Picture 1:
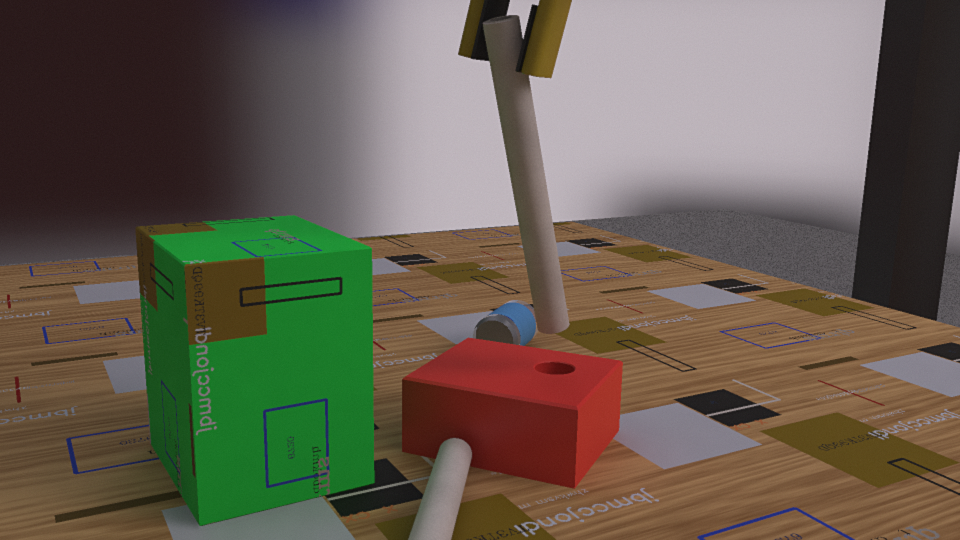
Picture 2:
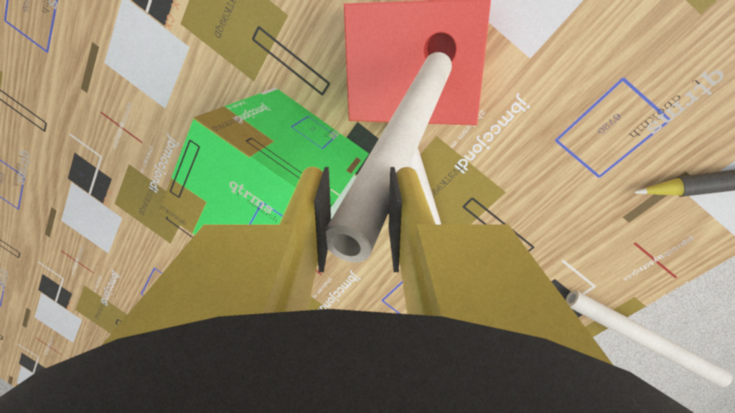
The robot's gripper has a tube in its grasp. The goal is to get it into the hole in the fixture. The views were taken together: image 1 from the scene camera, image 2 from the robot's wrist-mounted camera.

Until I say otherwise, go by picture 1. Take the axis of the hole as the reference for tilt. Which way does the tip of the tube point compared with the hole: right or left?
Right
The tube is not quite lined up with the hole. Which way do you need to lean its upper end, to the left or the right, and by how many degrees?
To the right, 11°
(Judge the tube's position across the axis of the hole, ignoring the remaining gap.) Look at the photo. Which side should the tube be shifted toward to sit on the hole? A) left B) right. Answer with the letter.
B
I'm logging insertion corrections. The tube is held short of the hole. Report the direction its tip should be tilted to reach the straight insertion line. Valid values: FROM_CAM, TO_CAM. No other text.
TO_CAM
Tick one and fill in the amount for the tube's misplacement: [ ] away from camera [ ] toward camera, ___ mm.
Toward camera, 6 mm
